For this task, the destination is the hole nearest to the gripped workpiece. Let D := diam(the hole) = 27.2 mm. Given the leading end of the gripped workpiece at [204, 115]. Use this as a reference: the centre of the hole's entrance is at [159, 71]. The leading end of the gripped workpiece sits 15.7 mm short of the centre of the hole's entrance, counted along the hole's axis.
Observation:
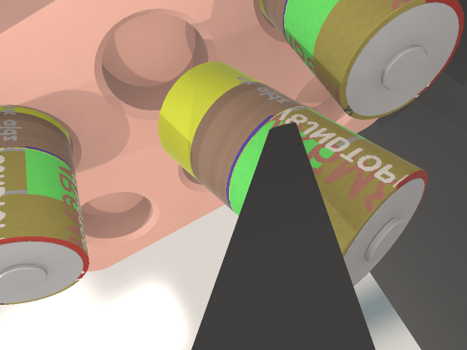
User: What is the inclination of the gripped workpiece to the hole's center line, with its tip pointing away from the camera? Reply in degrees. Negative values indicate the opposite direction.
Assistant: 3

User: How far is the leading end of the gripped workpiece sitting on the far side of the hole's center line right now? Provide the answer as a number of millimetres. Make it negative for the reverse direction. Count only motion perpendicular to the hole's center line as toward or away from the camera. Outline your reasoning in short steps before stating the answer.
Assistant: Tip at [204, 115], hole at [159, 71]
Gap along the axis ≈ 15.7 mm
Pushed straight in, it lands at [186, 77]
Its miss has a component of 16.9 px further from the camera
Scale that way ≈ 3.36 px/mm
Offset = 16.9 / 3.36 = 5.0 mm
Answer: 5.0

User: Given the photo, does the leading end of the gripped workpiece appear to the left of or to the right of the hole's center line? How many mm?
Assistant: right, 5.6 mm

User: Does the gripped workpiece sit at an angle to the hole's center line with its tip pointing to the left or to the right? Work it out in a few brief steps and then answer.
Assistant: Tip at [204, 115]
50 mm back along its center line: [380, 238]
If it were straight, that would be at [296, 302]
The difference has a component of 103.8 px to the right
At about 5.91 px/mm, that's 103.8 / 5.91 = 17.6 mm
Its rear end leans asin(17.6 / 50) = 21° that way, so its tip points to the left
Answer: left

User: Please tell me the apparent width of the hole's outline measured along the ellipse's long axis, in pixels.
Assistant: 108 px

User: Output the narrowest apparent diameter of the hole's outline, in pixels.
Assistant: 96 px

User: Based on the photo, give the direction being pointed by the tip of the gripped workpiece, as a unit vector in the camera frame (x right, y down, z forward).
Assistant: [-0.65, -0.54, 0.53]
